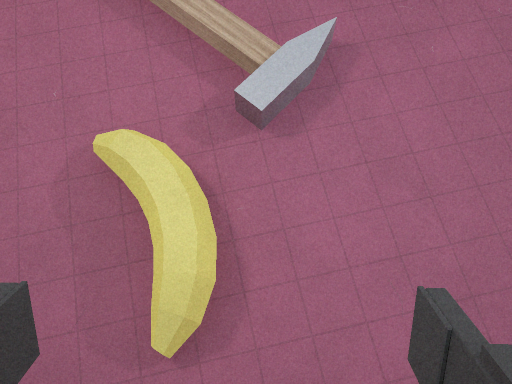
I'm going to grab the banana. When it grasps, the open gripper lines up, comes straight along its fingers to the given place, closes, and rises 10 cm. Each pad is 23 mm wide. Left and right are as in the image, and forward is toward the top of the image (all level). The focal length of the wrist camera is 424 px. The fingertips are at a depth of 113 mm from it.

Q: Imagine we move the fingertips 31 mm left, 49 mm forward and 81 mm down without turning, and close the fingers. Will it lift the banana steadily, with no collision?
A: Yes

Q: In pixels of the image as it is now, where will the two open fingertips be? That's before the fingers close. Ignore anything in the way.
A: (71, 233) and (277, 235)

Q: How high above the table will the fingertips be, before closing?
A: 13 mm

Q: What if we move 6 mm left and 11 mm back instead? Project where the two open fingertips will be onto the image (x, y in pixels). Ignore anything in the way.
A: (4, 360) and (395, 366)

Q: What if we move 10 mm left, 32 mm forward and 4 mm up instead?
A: (15, 199) and (366, 203)

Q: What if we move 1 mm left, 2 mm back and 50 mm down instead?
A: (94, 338) and (364, 342)

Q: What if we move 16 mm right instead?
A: (92, 318) and (470, 323)

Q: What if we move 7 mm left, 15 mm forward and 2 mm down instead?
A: (25, 265) and (377, 269)
